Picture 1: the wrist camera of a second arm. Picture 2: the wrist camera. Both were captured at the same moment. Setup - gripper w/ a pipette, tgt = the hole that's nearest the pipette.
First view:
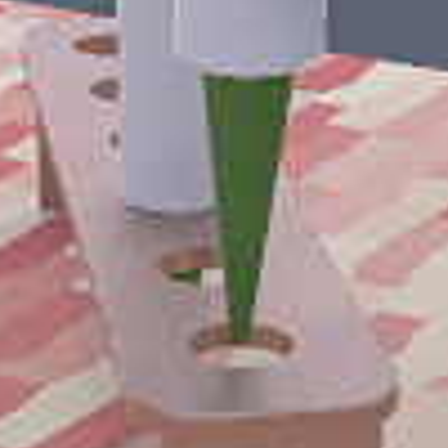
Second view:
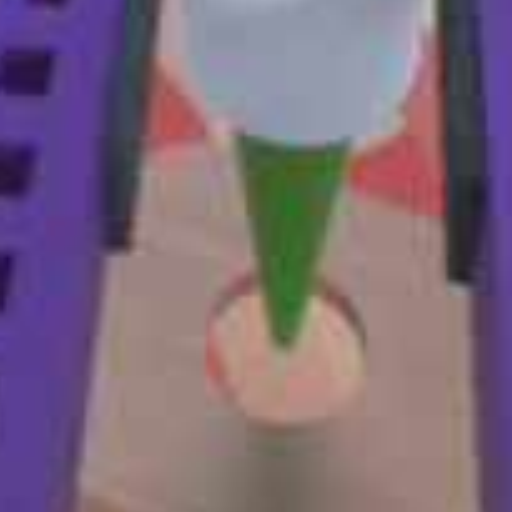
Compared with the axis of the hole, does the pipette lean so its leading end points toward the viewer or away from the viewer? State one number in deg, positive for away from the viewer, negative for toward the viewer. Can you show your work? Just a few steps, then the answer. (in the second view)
If it were straight, the pipette would be seen about 31° from end-on
It's seen about 31° from end-on
Its rear end leans 31 - 31 = 0°
Answer: 0
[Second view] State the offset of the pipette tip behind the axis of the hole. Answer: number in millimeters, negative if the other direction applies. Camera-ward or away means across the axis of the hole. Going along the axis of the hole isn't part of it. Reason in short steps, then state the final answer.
The second view: leading end at [283, 337], hole at [284, 341]
The first view: leading end at [239, 344], hole at [240, 344]
Let g be the gap along the axis, d the offset away from the second view's camera, and s the offset to the right in the second view
s ≈ -0.1 mm
In the second view it looks 0.3 mm out along the axis: 0.51 g + 0.86 d = 0.3
In the first view it looks 0.0 mm out along the axis: 0.91 g - 0.2 d + 0.36 s = 0.0
Solving: g = 0.1 mm, d = 0.3 mm
Answer: 0.3
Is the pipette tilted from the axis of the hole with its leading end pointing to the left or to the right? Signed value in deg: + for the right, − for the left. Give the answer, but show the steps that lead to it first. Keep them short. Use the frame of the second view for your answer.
Leading end at [283, 337]
30 mm back along its center line: [293, 112]
If it were straight, that would be at [293, 112]
The difference has a component of 0.0 px to the left
At about 13.21 px/mm, that's 0.0 / 13.21 = 0.0 mm
Its rear end leans asin(0.0 / 30) = 0° that way
Answer: 0
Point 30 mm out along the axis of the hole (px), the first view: [248, 117]
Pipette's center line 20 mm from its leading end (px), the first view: [244, 196]
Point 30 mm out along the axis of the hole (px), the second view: [294, 117]
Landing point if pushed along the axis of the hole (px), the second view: [283, 338]
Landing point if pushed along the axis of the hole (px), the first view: [239, 345]
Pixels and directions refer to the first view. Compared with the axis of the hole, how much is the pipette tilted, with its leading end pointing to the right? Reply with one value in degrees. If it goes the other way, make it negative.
0
